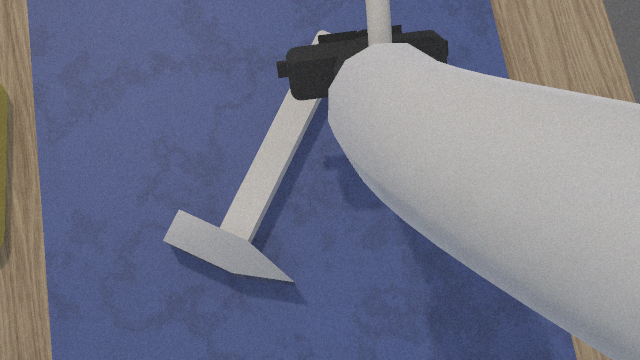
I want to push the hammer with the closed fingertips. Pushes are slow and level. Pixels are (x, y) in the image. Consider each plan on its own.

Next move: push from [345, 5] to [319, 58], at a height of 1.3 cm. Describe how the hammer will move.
It slides along with almost no turn.

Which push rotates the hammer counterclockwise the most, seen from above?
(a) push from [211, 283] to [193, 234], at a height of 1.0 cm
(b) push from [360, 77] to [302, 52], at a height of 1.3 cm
(b)

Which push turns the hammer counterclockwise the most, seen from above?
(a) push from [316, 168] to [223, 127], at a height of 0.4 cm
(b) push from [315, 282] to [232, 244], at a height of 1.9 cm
(a)
